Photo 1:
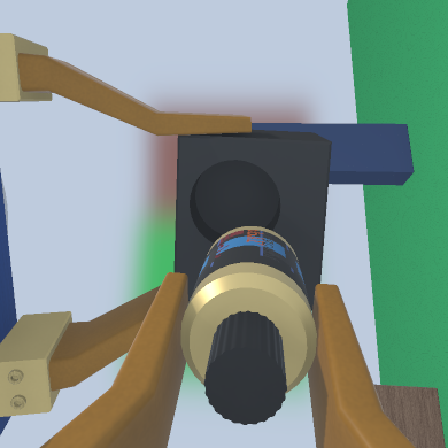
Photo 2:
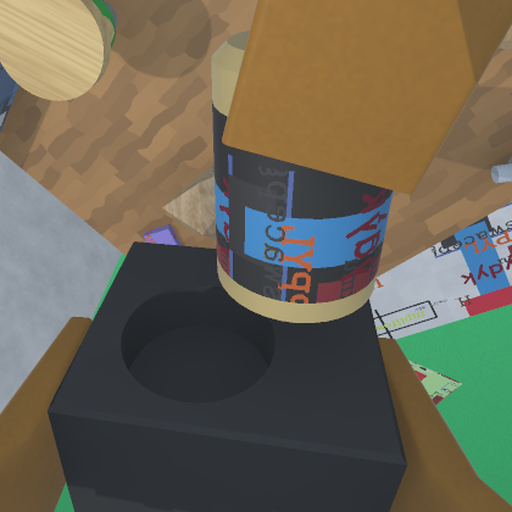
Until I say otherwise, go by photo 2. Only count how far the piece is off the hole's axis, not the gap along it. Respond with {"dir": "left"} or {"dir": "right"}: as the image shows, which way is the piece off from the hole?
{"dir": "right"}
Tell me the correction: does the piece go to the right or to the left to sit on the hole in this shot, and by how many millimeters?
To the left, 15.3 millimeters
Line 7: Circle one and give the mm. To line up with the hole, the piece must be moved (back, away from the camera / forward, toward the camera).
Forward, toward the camera, 5.2 mm
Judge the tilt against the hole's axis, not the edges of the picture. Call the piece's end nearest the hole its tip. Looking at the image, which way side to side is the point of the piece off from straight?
Right
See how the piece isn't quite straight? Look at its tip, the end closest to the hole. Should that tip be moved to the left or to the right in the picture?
Left
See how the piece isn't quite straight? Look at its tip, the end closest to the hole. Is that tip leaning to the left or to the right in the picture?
Right
